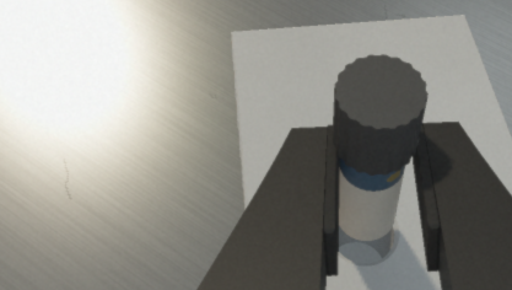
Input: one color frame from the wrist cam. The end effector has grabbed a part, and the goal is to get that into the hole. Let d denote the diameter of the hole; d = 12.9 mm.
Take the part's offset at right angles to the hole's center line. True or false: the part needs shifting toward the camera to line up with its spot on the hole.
True

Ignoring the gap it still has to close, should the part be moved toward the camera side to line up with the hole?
Yes

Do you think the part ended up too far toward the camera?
No

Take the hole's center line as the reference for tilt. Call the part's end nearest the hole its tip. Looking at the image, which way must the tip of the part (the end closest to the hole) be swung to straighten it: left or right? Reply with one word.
left
